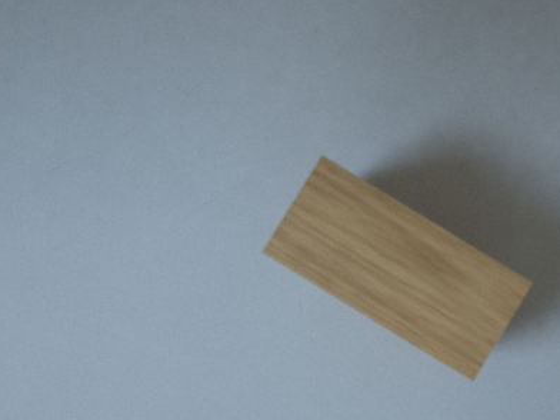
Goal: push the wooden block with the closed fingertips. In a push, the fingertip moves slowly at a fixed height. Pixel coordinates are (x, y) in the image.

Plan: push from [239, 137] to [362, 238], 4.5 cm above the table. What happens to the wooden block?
It slides along with almost no turn.
